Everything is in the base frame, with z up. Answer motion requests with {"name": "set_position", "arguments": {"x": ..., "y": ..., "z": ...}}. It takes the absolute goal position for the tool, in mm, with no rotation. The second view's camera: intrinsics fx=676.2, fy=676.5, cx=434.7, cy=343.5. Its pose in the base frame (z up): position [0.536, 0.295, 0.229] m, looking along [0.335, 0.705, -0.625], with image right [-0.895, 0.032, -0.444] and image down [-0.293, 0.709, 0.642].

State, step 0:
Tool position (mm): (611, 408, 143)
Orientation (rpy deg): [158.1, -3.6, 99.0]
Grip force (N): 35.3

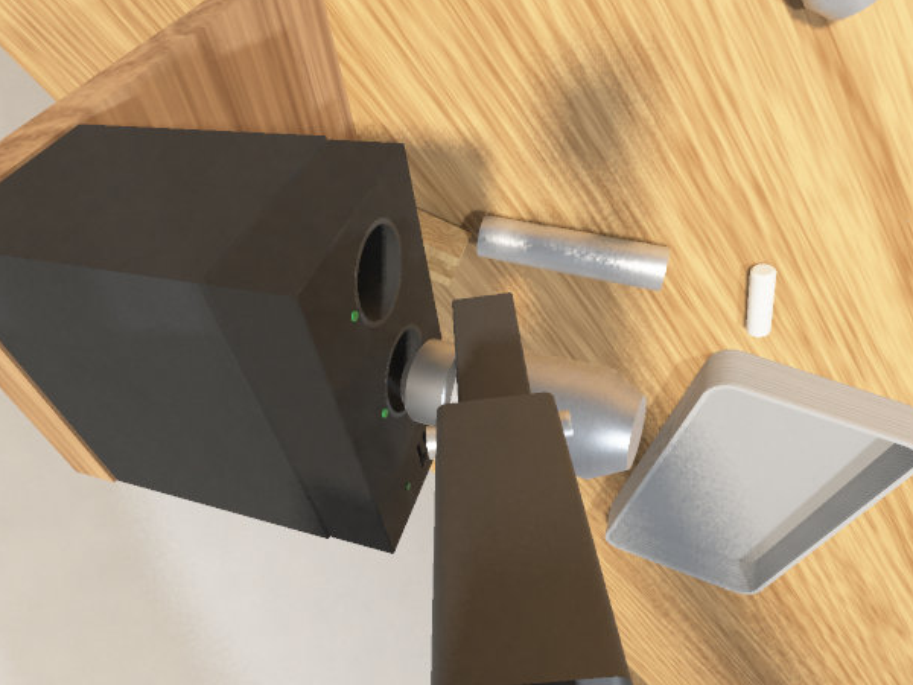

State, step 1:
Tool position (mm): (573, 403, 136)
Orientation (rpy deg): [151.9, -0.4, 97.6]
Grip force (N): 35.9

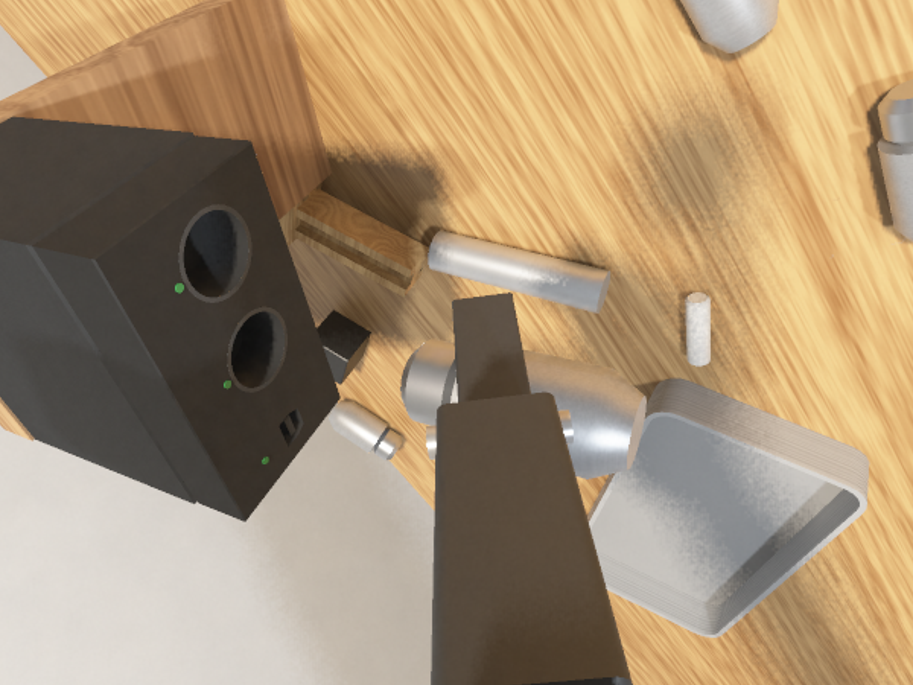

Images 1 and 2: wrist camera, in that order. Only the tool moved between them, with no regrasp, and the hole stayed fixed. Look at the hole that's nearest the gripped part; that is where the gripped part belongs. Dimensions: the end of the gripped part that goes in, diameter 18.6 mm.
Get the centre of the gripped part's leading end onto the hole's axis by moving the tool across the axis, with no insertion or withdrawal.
{"name": "set_position", "arguments": {"x": 573, "y": 403, "z": 140}}
